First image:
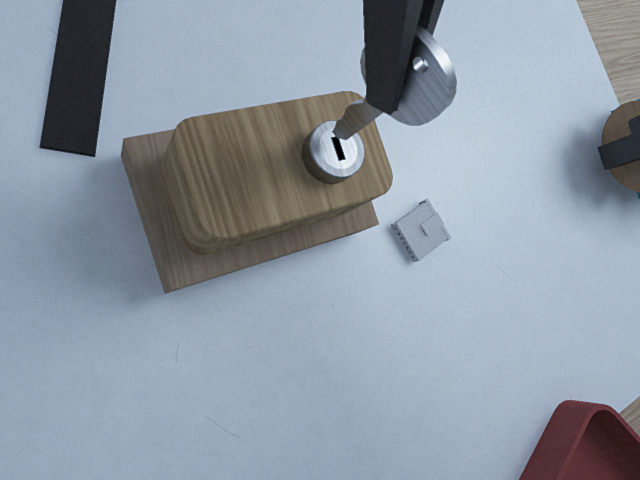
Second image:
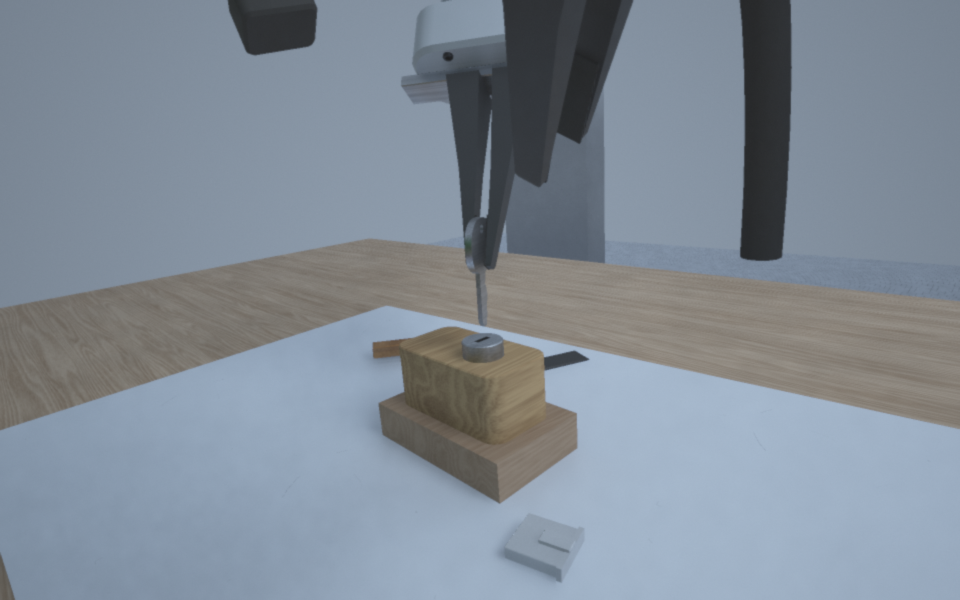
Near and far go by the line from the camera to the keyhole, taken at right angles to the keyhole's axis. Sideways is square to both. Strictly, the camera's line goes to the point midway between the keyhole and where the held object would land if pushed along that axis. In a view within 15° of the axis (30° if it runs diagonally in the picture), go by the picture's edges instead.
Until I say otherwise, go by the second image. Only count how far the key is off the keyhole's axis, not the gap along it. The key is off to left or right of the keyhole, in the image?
Right

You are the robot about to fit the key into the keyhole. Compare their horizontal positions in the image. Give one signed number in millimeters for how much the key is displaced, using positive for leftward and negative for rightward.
-1.2 mm

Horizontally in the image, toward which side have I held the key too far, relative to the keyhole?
The right.

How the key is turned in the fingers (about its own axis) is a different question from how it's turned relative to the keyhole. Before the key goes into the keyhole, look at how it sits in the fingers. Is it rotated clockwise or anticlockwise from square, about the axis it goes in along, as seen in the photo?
It's rotated clockwise from square.

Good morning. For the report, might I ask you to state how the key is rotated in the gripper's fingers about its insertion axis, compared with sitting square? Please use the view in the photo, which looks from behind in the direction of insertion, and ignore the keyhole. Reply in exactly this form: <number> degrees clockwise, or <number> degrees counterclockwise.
6 degrees clockwise

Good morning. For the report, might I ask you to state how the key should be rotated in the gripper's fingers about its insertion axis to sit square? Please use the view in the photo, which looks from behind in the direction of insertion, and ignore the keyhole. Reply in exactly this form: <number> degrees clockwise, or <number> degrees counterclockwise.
6 degrees counterclockwise

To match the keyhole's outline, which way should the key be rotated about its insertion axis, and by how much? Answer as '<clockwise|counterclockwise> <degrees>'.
clockwise 24

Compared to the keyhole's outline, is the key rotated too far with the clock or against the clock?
against

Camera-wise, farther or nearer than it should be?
Farther

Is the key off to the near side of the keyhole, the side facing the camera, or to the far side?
far

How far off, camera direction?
4.1 mm too far from the camera.
